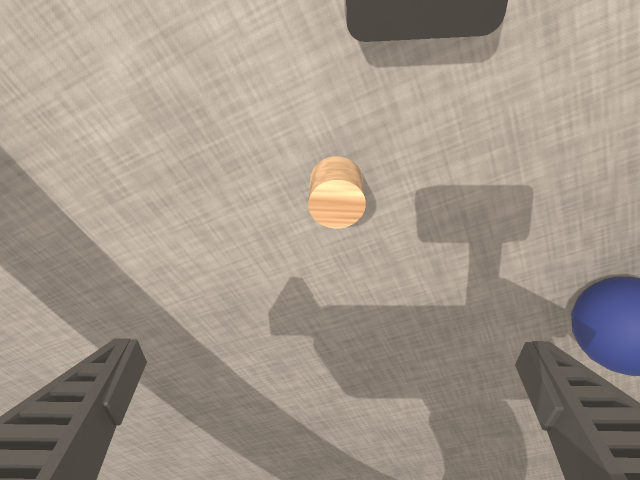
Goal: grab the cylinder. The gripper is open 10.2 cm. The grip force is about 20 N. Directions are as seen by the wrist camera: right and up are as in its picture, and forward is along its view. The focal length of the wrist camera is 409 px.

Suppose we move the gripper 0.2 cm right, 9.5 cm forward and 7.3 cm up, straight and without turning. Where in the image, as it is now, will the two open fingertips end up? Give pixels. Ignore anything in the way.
[228, 156] and [431, 155]

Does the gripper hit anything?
Yes

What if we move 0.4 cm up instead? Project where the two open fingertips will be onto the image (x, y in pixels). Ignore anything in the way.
[143, 337] and [519, 339]

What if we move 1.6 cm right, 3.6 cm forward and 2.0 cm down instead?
[231, 379] and [516, 381]
